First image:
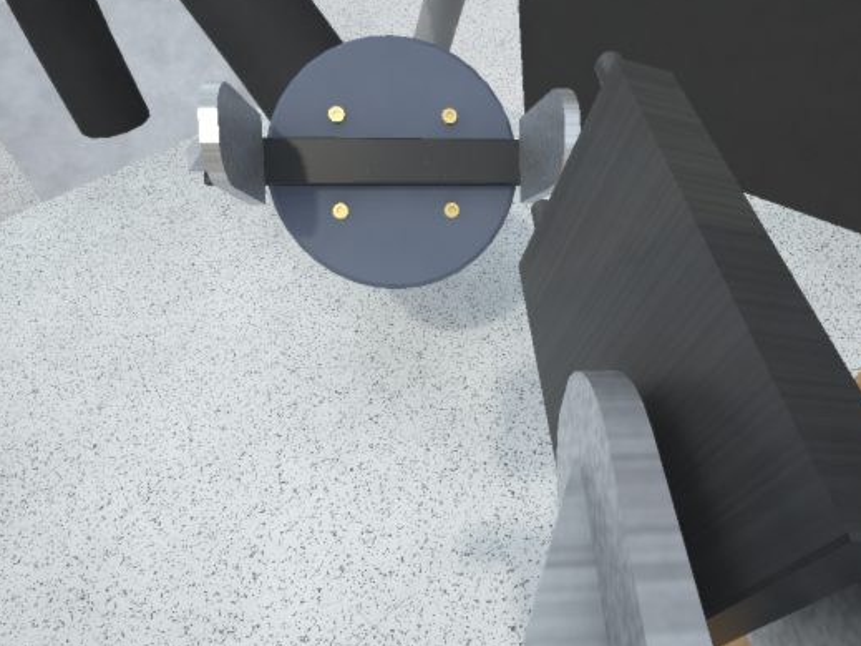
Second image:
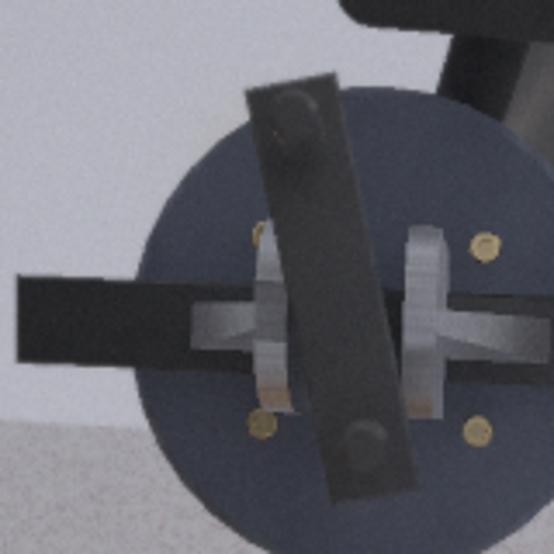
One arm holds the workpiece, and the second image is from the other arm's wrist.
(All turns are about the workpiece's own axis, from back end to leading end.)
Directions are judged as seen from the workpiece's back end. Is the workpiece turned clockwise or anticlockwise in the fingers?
clockwise
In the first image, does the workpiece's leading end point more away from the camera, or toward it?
away
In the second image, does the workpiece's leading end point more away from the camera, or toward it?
toward
